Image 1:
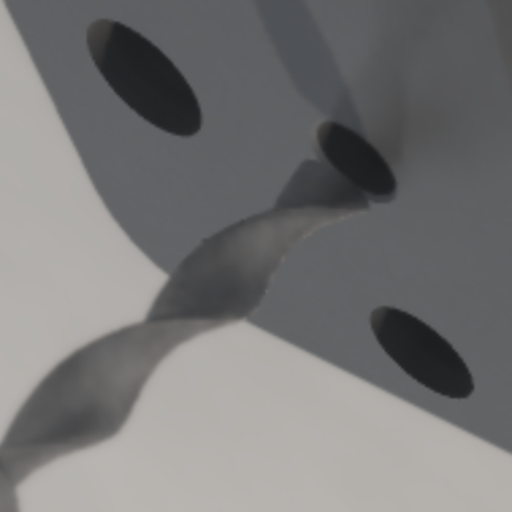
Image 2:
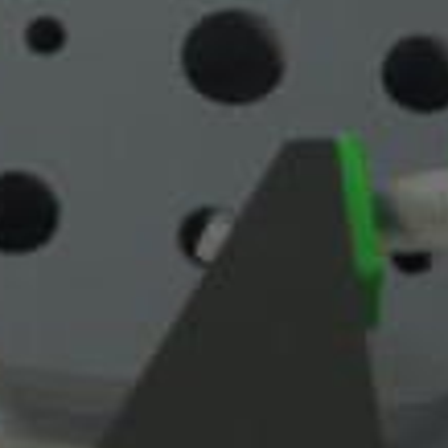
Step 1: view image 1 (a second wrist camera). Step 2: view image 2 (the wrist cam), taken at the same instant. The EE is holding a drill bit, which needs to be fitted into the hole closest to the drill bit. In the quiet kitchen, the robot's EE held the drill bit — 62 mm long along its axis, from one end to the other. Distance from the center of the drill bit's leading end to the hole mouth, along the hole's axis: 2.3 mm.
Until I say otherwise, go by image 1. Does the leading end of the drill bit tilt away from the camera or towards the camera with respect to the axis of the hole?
Away
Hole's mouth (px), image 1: (352, 162)
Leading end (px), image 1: (335, 185)
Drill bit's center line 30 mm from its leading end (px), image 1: (36, 443)
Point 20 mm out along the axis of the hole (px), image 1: (143, 376)
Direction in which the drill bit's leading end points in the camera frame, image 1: [0.68, -0.53, 0.50]
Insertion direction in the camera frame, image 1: [0.70, -0.69, 0.19]
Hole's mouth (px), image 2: (213, 236)
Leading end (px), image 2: (215, 237)
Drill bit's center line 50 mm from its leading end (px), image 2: (426, 212)
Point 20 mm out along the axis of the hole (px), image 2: (215, 183)
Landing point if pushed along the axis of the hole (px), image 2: (215, 242)
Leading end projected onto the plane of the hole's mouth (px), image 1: (358, 162)
